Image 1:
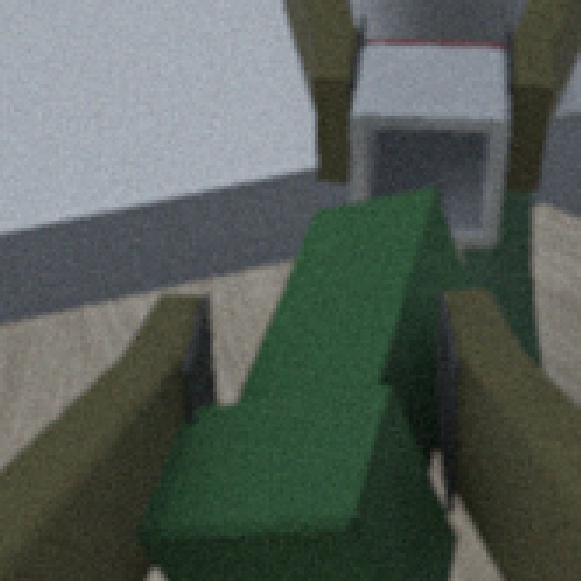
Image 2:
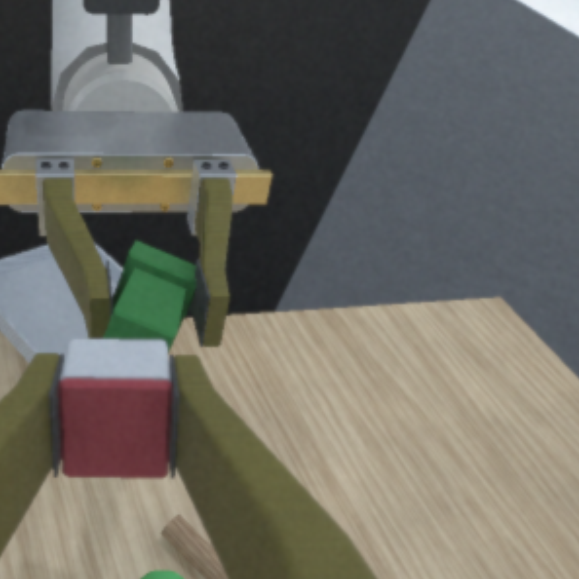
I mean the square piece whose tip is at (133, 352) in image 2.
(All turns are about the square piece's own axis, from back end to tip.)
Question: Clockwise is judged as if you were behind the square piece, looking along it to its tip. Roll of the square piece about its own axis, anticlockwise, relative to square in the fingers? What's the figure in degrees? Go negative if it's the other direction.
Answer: 20

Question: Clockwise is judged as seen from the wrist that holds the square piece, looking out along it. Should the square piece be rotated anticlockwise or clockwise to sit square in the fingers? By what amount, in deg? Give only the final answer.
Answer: clockwise, 20 deg
